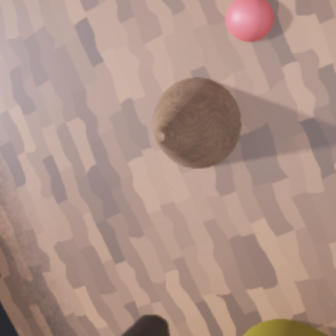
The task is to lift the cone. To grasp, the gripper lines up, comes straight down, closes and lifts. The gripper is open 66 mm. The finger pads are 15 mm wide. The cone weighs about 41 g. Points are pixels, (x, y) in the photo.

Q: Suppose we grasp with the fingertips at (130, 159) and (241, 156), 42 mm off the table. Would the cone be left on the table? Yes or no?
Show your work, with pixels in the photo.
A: Way in: clear.
The fingers overlap it by 13 mm from their tips.
They meet a corner or a slope.
That's too steep for friction to hold.
Answer: Yes
